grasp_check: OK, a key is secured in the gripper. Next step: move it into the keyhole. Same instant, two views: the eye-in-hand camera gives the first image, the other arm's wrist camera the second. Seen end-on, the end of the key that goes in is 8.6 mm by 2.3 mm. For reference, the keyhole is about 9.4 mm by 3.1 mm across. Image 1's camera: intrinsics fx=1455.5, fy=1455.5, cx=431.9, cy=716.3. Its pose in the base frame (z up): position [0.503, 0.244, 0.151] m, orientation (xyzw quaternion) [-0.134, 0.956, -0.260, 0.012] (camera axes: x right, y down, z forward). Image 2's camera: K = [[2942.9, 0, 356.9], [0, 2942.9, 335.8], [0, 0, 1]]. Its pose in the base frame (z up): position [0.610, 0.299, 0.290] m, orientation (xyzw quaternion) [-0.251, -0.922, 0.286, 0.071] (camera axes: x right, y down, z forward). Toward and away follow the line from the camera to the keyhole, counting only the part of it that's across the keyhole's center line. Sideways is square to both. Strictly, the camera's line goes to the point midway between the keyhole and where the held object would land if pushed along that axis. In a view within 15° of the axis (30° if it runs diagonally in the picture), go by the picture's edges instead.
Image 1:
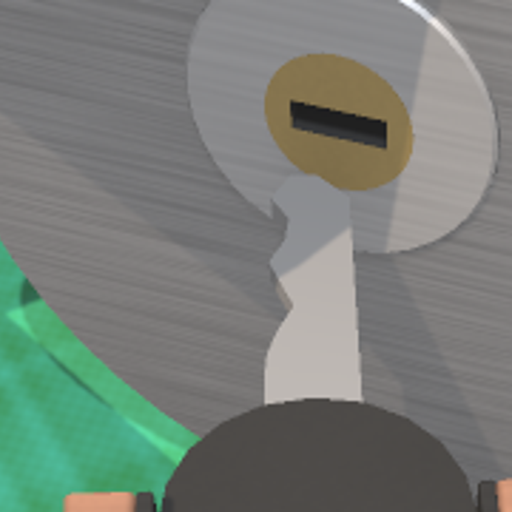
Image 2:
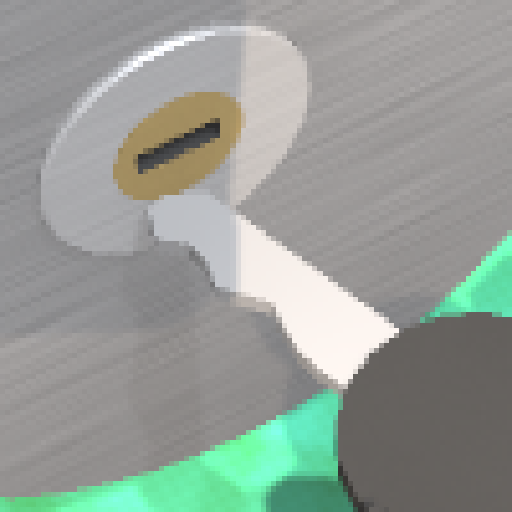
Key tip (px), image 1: [304, 184]
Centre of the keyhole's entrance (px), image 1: [338, 124]
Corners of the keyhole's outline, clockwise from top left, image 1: [290, 99], [386, 121], [386, 149], [291, 128]
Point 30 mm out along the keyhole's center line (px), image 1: [232, 350]
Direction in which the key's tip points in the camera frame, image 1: [-0.07, -0.88, 0.46]
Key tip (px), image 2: [156, 208]
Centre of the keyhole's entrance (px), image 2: [178, 146]
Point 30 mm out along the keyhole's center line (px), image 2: [329, 362]
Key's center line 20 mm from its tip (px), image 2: [306, 317]
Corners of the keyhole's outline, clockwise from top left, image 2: [135, 155], [219, 117], [220, 136], [137, 175]
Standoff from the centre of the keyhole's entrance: 1 mm
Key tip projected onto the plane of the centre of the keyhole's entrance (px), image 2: [153, 204]
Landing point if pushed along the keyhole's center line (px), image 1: [306, 180]
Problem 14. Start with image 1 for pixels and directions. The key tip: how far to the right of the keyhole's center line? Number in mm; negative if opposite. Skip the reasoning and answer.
-1
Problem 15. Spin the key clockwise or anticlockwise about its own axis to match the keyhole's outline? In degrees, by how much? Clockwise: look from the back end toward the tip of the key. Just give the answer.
0°
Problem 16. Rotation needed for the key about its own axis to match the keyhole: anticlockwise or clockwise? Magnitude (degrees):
0°
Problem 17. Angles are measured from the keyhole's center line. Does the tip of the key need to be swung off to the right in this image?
Yes.
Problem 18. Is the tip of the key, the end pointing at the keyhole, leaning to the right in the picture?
No
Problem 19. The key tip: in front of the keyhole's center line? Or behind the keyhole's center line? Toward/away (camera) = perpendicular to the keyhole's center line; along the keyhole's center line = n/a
Behind
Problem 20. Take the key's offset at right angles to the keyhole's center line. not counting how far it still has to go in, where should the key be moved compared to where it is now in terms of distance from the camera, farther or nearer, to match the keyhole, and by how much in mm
nearer, 8 mm
